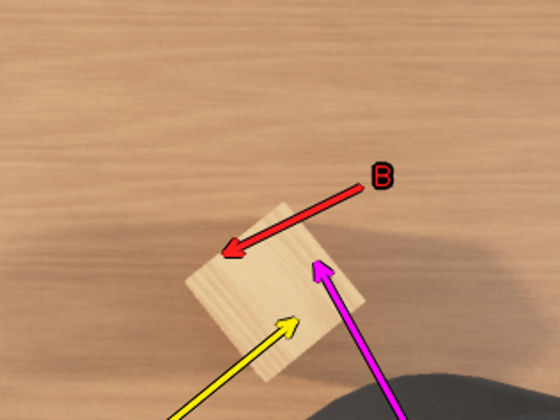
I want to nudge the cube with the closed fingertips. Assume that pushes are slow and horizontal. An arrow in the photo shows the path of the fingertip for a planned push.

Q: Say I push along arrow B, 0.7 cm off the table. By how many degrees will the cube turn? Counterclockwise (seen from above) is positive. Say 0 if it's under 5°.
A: 36
